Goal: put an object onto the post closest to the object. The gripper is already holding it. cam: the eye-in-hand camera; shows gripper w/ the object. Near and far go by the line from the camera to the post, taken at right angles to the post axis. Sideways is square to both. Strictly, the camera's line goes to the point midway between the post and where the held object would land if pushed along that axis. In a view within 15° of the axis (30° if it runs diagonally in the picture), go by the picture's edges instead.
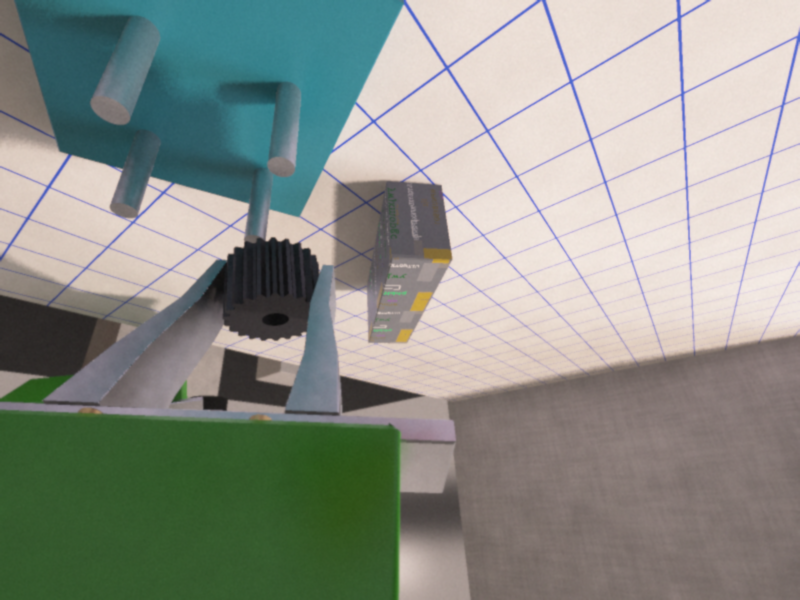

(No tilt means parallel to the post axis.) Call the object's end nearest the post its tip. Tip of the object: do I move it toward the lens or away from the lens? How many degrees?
Toward the lens, 7°
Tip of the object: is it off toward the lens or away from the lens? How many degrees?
Away from the lens, 7°
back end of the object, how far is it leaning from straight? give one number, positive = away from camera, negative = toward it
-7°
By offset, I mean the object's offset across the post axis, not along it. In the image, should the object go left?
Yes
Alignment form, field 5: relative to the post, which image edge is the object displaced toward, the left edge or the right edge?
Right edge
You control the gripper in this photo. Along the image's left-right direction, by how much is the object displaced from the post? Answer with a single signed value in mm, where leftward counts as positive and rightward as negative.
-7.9 mm
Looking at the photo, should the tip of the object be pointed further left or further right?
It should be pointed further right.
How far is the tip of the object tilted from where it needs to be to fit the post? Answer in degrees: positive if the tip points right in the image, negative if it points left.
-6°
